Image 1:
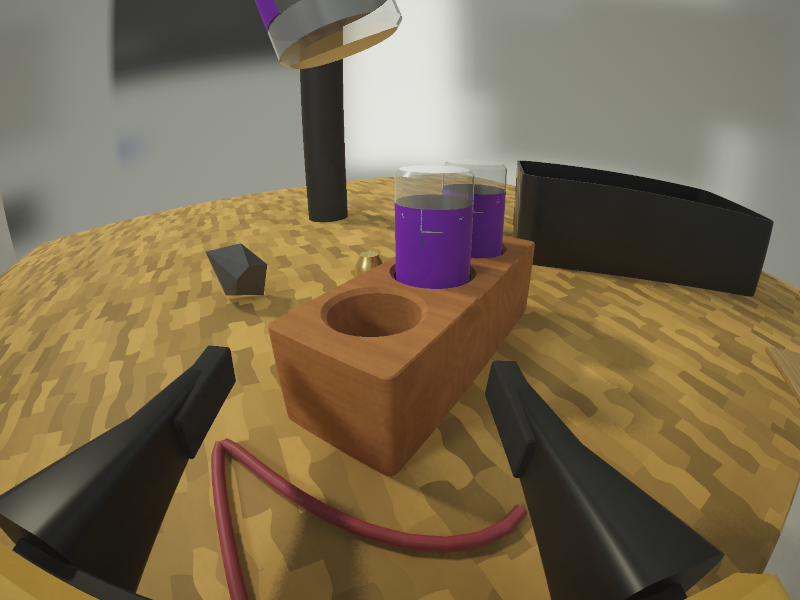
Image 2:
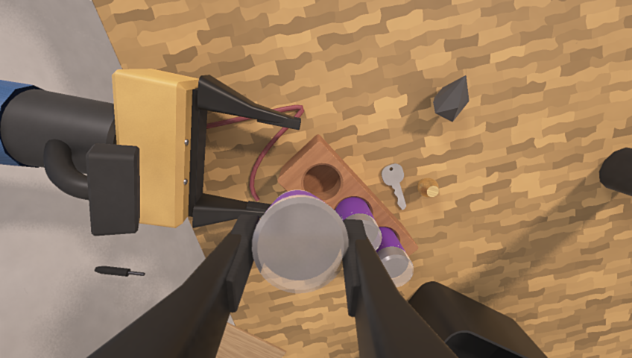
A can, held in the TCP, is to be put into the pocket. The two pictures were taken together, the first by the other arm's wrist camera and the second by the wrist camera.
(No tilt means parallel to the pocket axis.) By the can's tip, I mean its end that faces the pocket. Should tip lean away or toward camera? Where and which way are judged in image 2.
toward
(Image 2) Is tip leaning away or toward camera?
away
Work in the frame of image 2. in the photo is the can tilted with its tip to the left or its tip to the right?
left
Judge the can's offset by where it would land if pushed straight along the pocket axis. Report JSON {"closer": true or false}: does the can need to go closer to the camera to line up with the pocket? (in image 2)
{"closer": false}
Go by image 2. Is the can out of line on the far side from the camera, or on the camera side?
On the camera side, 8.6 mm.
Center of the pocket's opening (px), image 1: (374, 308)
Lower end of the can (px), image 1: (343, 46)
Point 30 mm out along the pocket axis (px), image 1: (370, 227)
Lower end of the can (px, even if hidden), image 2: (297, 217)
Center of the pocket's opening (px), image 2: (322, 183)
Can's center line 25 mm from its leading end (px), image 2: (298, 224)
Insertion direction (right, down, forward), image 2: [-0.04, -0.31, 0.95]
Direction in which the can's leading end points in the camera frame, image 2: [-0.11, 0.00, 0.99]
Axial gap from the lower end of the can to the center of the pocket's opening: 84.9 mm
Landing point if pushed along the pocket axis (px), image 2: (301, 175)
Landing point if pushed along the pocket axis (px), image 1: (358, 338)
